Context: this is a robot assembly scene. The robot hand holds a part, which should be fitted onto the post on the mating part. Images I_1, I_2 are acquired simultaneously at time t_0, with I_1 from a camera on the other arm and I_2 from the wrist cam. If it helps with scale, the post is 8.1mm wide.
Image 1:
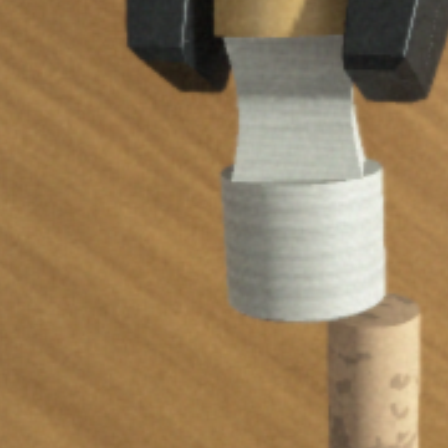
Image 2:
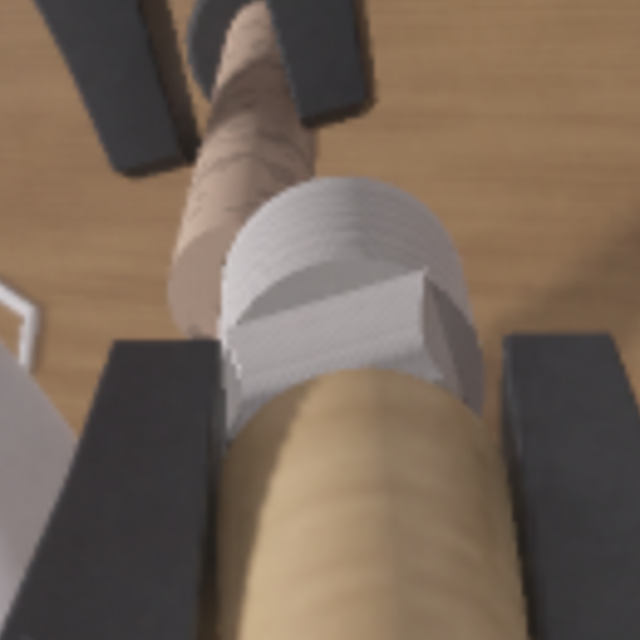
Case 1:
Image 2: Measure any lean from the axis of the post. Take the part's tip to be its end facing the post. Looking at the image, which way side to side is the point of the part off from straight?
Left
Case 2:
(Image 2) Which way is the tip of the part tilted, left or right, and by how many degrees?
Left, 3 degrees
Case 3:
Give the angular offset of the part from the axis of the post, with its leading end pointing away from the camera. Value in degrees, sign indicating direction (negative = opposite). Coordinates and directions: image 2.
-3
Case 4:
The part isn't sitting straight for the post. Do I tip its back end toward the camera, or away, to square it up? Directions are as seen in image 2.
Toward
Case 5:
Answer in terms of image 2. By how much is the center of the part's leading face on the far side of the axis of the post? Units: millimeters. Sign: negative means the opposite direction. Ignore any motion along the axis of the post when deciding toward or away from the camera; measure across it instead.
-0.8
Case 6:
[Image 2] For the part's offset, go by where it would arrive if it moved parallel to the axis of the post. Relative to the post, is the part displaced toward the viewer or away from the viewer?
Toward the viewer
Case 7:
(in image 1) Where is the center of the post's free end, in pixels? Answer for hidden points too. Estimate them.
[373, 309]
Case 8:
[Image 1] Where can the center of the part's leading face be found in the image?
[306, 297]
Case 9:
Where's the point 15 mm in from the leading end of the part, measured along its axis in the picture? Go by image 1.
[299, 128]
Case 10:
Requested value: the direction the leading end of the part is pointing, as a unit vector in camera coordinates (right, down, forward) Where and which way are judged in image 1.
[0.03, 0.97, 0.22]
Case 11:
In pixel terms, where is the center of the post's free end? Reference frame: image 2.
[238, 292]
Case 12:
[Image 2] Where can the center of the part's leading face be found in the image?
[343, 290]
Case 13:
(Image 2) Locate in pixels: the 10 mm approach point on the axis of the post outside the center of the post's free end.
[227, 365]
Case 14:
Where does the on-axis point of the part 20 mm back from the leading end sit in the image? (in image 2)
[359, 472]
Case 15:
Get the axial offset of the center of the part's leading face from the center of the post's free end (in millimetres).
0.6
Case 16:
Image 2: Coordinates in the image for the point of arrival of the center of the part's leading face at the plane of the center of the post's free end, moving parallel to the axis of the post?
[343, 286]
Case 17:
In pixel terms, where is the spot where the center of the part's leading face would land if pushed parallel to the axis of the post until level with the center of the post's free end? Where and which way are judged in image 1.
[307, 303]
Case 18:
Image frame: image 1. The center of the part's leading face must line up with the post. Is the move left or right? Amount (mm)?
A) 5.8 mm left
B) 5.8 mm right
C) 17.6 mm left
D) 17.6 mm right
B
